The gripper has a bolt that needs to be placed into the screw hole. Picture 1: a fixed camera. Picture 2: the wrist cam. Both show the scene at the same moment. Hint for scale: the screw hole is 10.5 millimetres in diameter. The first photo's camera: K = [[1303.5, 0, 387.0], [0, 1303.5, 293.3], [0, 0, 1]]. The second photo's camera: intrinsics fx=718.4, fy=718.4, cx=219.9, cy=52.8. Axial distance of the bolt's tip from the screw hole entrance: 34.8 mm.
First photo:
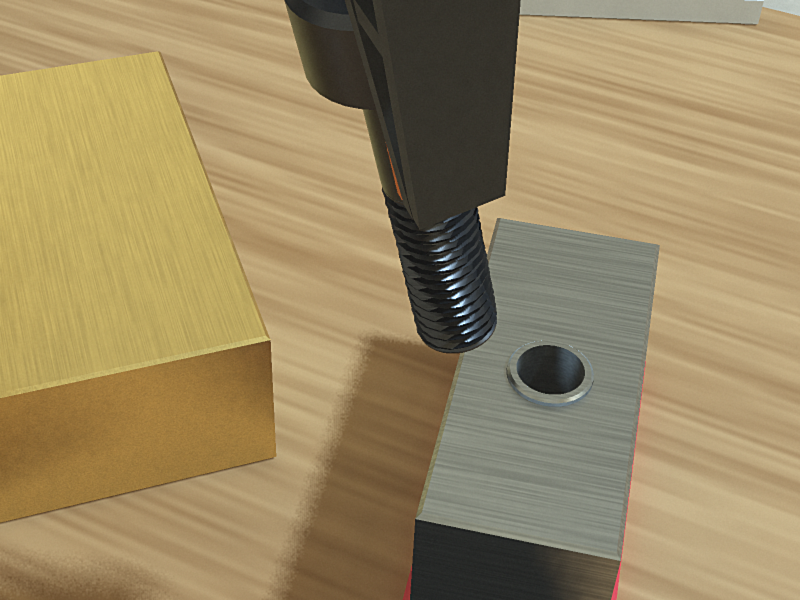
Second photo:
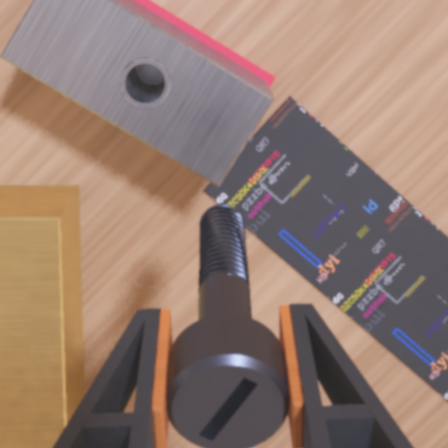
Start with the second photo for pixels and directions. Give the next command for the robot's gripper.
Swing the bolt's tail end 12° toward the top of the picture, pivoting on its tip. Move the bolt 19.4 mm left and 25.0 mm toward the top of the picture. Then guide it straight in.
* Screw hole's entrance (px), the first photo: (550, 369)
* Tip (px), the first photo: (457, 324)
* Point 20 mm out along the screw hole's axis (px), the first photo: (566, 272)
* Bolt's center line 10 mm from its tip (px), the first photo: (445, 267)
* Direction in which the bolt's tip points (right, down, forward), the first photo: [0.18, 0.67, 0.72]
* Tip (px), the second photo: (222, 222)
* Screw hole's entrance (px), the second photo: (145, 83)
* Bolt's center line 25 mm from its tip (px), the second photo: (224, 297)
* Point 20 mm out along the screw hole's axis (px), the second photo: (137, 97)
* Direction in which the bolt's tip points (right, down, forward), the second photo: [-0.02, -0.33, 0.94]
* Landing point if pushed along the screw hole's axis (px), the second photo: (219, 175)
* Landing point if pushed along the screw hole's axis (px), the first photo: (441, 504)
